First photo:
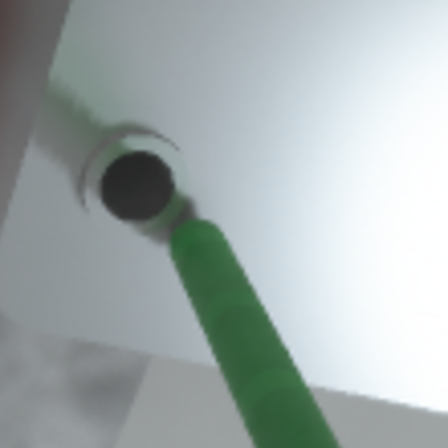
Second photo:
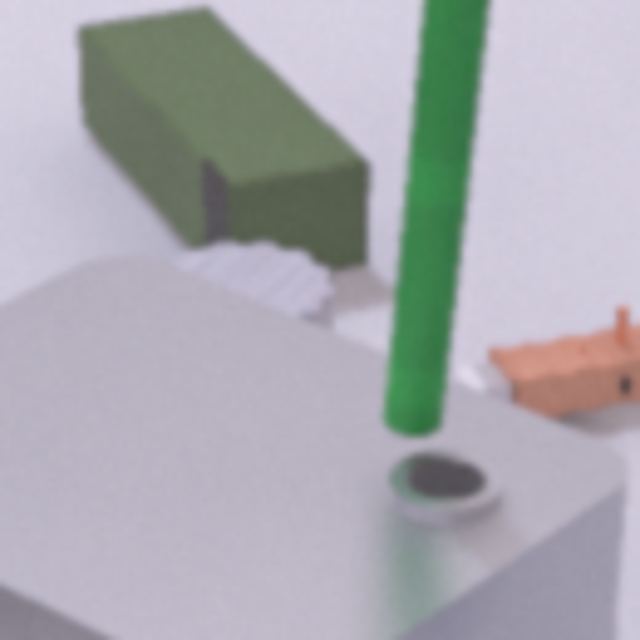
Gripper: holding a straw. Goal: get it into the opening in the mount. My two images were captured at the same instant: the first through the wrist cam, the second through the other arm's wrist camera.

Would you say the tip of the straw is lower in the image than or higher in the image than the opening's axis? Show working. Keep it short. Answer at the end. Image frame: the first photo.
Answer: Tip at (197, 247), opening at (137, 186)
Gap along the axis ≈ 1.6 mm
Pushed straight in, it lands at (193, 240)
Its miss has a component of 58.6 px down in the image
Scale that way ≈ 11.06 px/mm
Offset = 58.6 / 11.06 = 5.3 mm
Answer: Lower

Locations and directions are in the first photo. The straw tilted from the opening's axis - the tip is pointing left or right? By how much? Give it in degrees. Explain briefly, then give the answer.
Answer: Tip at (197, 247)
30 mm back along its center line: (250, 353)
If it were straight, that would be at (296, 400)
The difference has a component of 45.2 px left
At about 13.47 px/mm, that's 45.2 / 13.47 = 3.4 mm
Its tail end leans asin(3.4 / 30) = 7° that way, so its tip points right
Answer: 7° right

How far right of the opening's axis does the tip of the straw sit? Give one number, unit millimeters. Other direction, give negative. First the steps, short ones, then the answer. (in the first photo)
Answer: Tip at (197, 247), opening at (137, 186)
Gap along the axis ≈ 1.6 mm
Pushed straight in, it lands at (193, 240)
Its miss has a component of 55.5 px right
Scale that way ≈ 11.66 px/mm
Offset = 55.5 / 11.66 = 4.8 mm
Answer: +4.8

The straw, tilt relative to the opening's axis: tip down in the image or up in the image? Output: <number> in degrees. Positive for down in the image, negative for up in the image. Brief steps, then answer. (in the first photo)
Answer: Tip at (197, 247)
30 mm back along its center line: (250, 353)
If it were straight, that would be at (296, 400)
The difference has a component of 49.8 px up in the image
At about 12.53 px/mm, that's 49.8 / 12.53 = 4.0 mm
Its tail end leans asin(4.0 / 30) = 8° that way, so its tip points down in the image
Answer: +8
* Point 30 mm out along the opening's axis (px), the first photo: (227, 331)
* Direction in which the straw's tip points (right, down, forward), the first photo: [-0.15, -0.25, 0.96]
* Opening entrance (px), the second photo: (446, 479)
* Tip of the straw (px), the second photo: (413, 418)
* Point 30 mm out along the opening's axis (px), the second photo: (458, 124)
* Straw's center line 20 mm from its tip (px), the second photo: (434, 212)
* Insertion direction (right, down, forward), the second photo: [-0.03, 0.82, 0.57]
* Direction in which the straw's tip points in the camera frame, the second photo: [-0.09, 0.71, 0.70]
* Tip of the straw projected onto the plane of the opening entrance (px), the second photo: (412, 436)
